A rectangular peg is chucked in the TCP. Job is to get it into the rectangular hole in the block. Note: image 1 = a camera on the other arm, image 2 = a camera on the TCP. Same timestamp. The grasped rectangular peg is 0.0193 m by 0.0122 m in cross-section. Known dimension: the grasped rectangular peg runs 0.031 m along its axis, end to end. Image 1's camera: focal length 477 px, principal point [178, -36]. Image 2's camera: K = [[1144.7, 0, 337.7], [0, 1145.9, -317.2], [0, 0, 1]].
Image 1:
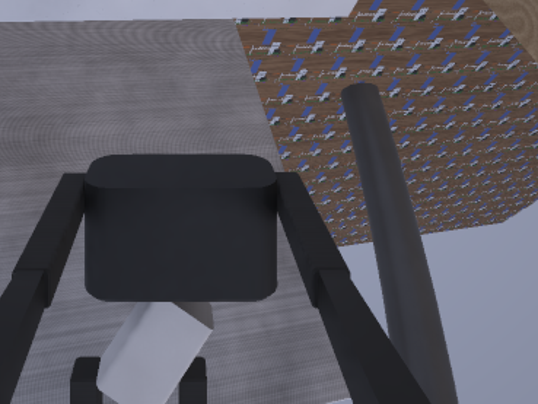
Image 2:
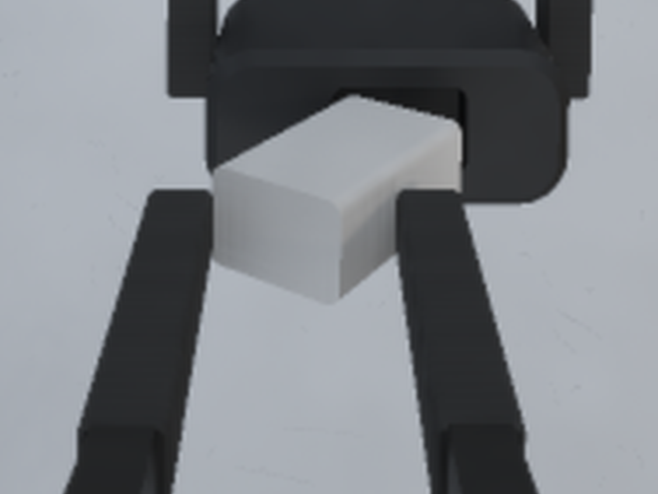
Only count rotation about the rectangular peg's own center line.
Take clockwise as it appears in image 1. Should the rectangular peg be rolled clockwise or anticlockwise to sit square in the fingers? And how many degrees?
clockwise, 1°
